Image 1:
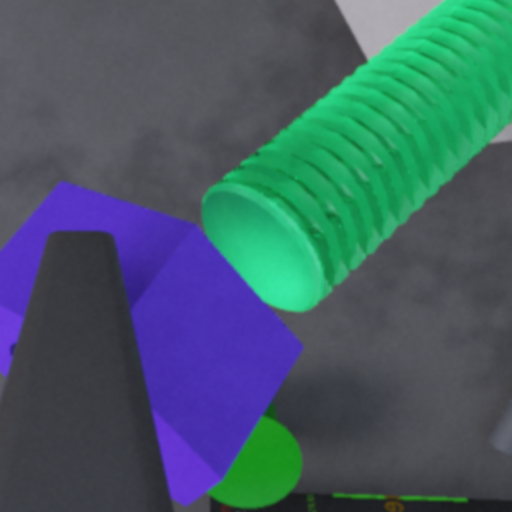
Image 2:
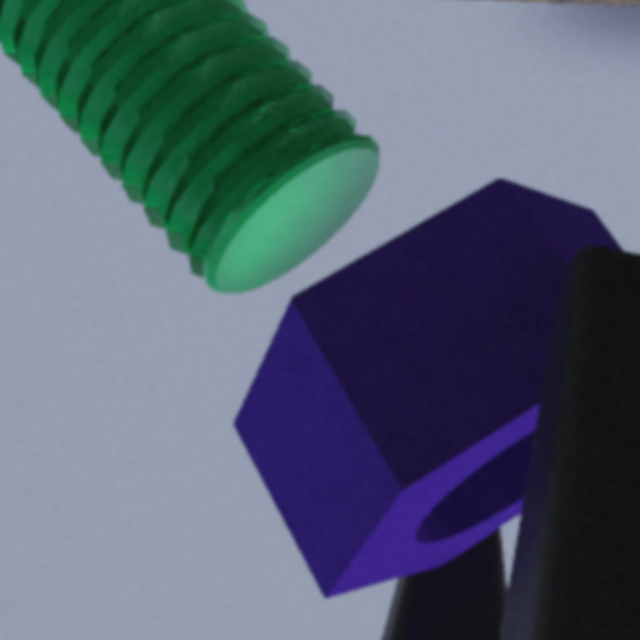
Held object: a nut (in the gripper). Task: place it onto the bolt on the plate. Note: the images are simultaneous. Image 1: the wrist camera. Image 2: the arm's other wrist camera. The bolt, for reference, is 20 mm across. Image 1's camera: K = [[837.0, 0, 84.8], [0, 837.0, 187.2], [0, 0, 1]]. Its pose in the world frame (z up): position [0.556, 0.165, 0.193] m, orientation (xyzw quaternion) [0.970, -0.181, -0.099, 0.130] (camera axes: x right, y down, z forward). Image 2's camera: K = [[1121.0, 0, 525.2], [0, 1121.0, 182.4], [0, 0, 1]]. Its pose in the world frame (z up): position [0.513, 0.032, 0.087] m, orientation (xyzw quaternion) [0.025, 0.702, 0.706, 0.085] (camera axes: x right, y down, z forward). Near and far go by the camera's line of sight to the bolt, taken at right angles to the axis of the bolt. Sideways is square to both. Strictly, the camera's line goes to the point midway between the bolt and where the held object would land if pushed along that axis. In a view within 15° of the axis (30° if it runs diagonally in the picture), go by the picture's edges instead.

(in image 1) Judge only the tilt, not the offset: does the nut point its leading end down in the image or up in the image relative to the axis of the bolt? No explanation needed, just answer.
Up
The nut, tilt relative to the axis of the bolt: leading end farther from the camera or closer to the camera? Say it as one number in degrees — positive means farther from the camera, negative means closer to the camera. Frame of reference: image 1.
1.2
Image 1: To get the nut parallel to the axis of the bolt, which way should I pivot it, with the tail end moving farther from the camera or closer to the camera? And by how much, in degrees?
1.2 degrees farther
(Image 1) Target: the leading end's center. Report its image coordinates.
(165, 289)
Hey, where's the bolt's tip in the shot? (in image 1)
(255, 251)
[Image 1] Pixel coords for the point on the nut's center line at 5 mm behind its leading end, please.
(141, 321)
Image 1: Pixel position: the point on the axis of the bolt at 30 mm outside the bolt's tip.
(75, 407)
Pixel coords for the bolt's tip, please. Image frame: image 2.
(300, 222)
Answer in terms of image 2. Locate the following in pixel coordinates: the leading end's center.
(419, 309)
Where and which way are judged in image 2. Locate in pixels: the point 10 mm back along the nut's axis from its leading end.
(477, 401)
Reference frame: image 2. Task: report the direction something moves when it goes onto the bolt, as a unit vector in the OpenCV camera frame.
[-0.68, -0.69, 0.24]
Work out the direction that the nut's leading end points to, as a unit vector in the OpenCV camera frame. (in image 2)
[-0.54, -0.74, 0.40]
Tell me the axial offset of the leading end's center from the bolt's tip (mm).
12.6
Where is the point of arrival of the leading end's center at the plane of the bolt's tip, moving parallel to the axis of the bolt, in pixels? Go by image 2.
(328, 210)
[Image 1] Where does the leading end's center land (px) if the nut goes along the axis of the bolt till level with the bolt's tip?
(235, 230)
